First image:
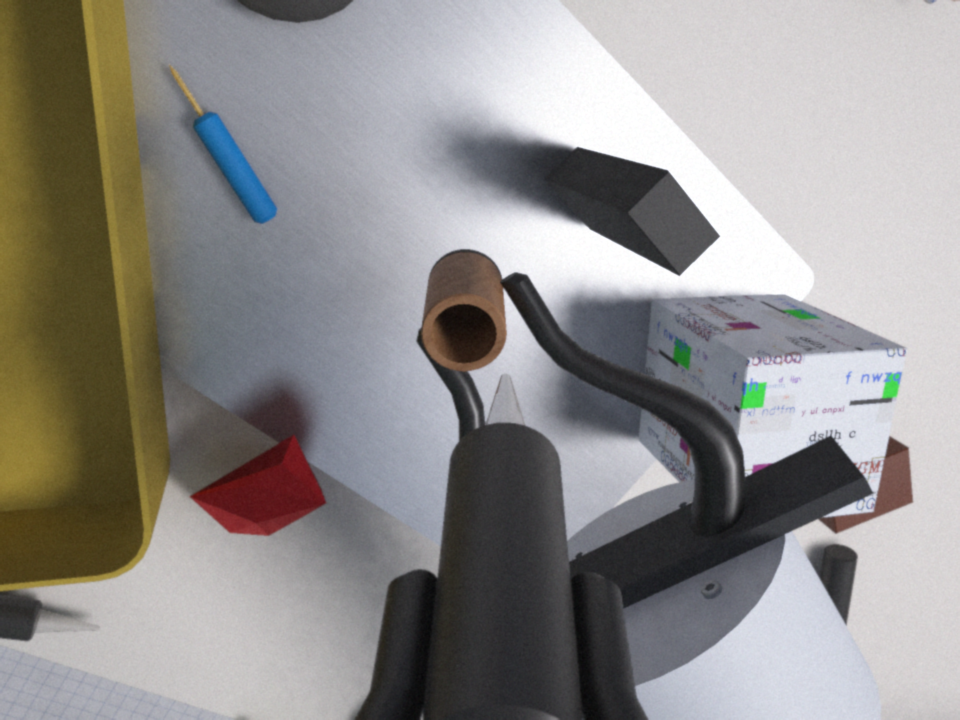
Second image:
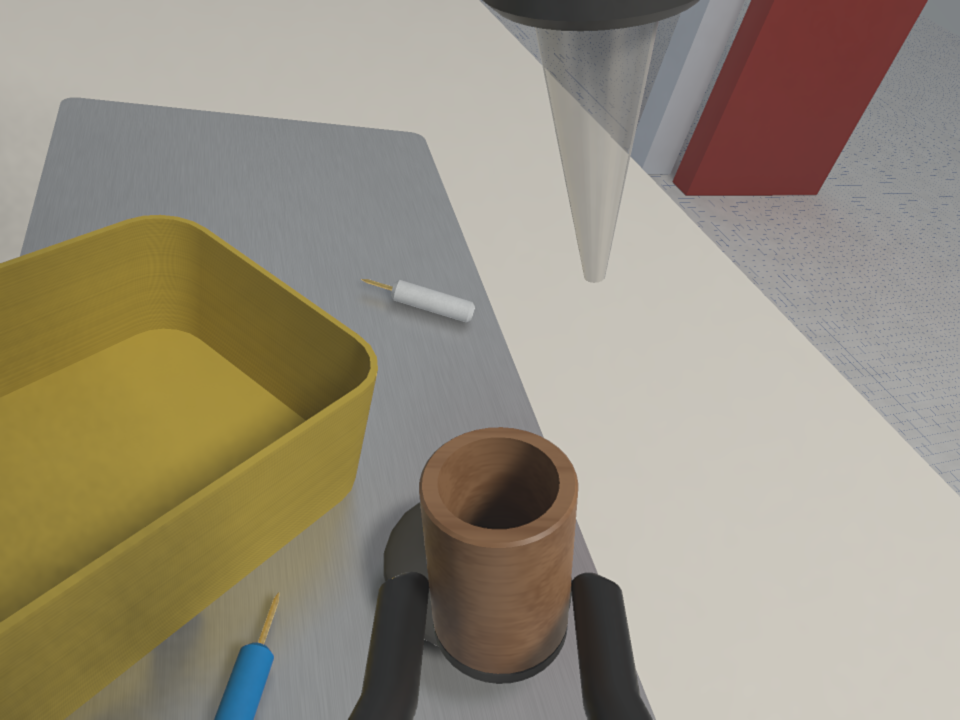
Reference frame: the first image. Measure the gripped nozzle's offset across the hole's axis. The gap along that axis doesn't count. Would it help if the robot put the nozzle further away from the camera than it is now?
Yes
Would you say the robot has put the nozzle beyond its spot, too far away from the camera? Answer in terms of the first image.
No
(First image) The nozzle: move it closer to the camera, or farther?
Farther
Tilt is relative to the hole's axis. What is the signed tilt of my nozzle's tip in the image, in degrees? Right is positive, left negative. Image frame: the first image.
2.1°
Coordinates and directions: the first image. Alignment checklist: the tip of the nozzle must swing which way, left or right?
left
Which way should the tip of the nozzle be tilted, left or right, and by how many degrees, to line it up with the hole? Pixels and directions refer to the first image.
Left, 2.1 degrees
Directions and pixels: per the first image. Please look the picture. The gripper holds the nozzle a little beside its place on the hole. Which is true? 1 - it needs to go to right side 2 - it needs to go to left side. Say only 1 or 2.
2
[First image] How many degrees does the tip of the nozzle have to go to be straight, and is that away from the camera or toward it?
3.6°, away from the camera
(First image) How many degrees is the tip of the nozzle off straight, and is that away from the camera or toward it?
3.6°, toward the camera
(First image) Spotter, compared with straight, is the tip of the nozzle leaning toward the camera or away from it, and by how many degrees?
Toward the camera, 3.6°
